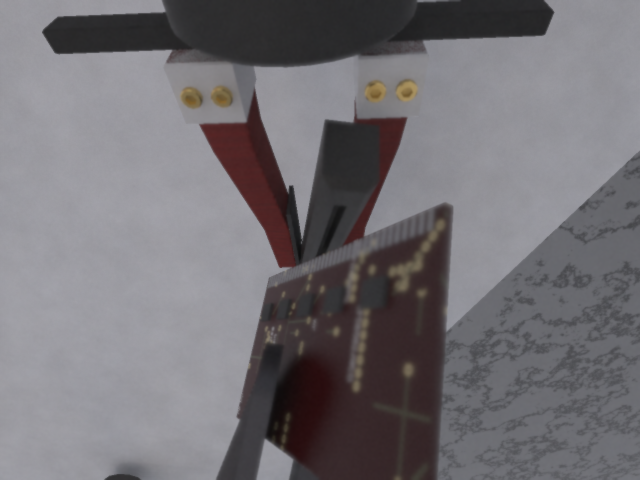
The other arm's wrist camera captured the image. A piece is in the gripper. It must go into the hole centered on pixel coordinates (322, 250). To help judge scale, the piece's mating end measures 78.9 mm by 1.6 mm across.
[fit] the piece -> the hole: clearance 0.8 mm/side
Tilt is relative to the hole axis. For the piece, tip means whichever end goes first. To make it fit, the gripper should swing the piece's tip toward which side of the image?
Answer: Left

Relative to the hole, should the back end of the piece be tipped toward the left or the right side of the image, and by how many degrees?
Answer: Toward the right side, 7 degrees

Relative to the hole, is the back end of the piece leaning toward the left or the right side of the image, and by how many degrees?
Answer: Toward the left side, 7 degrees

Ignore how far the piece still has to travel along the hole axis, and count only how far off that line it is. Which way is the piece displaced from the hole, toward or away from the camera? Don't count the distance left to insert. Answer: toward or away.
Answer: toward

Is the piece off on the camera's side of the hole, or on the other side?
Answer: the camera's side

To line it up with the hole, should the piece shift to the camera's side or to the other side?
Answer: the other side

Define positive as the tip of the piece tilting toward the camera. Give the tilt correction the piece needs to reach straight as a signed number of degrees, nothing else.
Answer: 3

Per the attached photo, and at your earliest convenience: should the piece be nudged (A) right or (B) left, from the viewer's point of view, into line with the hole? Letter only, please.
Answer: B

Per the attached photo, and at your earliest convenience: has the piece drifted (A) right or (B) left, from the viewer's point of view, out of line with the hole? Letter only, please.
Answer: A

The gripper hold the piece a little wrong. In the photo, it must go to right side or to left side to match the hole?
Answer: Left side
